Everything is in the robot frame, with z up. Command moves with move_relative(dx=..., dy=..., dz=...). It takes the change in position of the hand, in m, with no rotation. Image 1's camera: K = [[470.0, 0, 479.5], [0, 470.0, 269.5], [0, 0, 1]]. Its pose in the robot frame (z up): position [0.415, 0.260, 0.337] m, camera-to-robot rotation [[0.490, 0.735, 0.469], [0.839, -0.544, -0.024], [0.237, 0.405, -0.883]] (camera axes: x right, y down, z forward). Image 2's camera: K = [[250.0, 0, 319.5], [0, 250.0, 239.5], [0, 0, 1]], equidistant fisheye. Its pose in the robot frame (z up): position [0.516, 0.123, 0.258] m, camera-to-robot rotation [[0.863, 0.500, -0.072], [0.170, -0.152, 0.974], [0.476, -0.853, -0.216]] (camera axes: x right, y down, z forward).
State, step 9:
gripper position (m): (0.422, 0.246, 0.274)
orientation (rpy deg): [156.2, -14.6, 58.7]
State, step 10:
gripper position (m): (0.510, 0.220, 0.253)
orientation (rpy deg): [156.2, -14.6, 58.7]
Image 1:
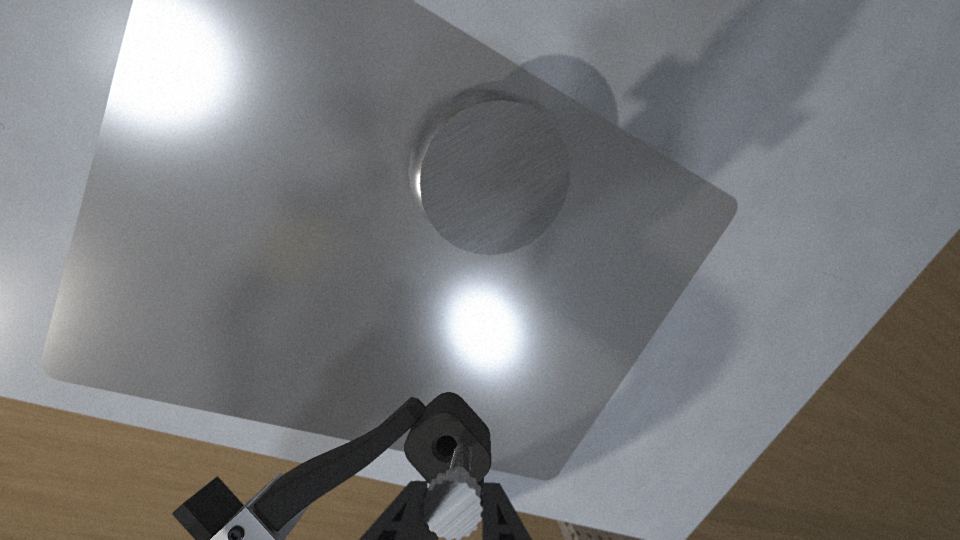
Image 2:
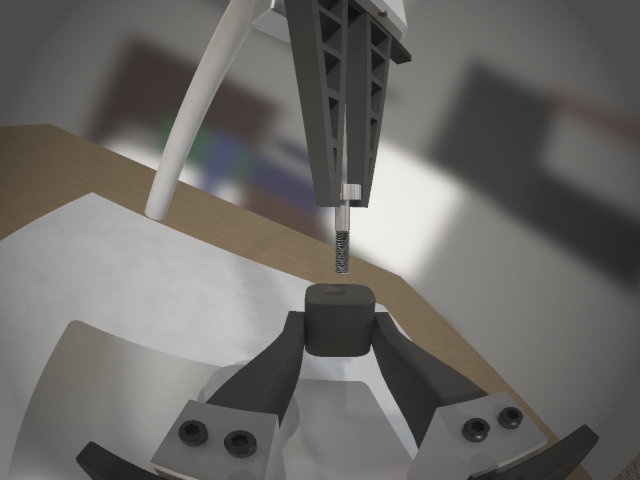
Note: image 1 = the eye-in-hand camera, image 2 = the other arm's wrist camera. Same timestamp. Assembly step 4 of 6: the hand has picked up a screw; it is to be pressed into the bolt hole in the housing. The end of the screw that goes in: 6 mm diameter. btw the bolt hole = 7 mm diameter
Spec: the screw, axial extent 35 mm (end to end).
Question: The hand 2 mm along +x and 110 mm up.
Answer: move_relative(dx=0.002, dy=0.000, dz=0.110)

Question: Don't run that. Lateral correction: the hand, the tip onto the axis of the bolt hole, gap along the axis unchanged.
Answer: move_relative(dx=-0.002, dy=-0.005, dz=-0.001)
